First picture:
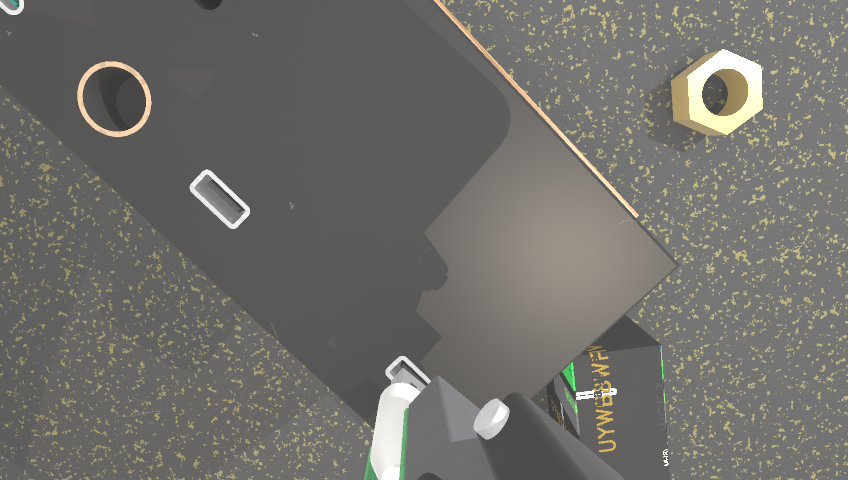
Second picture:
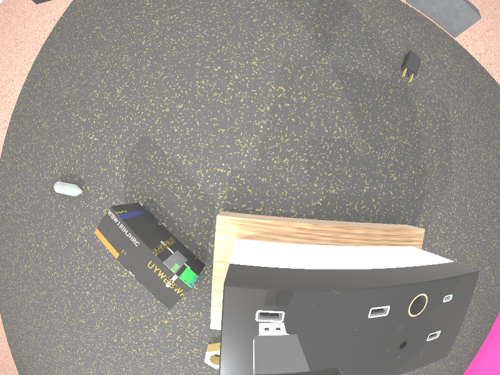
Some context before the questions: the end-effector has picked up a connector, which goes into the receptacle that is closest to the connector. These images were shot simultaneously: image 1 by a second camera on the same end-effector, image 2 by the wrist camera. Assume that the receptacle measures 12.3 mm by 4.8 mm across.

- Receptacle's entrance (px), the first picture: (413, 382)
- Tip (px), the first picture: (416, 389)
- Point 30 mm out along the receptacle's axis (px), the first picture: (410, 446)
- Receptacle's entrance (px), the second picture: (270, 316)
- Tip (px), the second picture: (271, 326)
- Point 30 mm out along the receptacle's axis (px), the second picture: (275, 354)
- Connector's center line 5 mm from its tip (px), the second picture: (272, 331)
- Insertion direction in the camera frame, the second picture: [-0.01, 0.01, 1.00]
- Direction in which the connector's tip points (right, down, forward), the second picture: [-0.01, 0.00, 1.00]
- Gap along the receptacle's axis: 6.8 mm
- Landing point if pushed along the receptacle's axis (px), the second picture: (270, 318)
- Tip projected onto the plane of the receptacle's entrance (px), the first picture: (416, 377)
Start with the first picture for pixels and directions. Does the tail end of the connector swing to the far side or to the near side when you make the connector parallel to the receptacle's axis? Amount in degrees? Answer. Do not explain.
0°
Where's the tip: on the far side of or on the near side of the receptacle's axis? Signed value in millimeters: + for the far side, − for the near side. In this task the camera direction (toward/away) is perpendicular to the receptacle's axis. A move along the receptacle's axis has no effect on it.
-1.2
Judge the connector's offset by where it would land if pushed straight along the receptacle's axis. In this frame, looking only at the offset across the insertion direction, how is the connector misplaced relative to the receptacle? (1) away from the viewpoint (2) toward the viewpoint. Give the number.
2
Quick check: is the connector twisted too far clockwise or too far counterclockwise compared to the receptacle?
counterclockwise
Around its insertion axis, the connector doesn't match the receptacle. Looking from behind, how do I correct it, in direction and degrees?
Clockwise by 4°
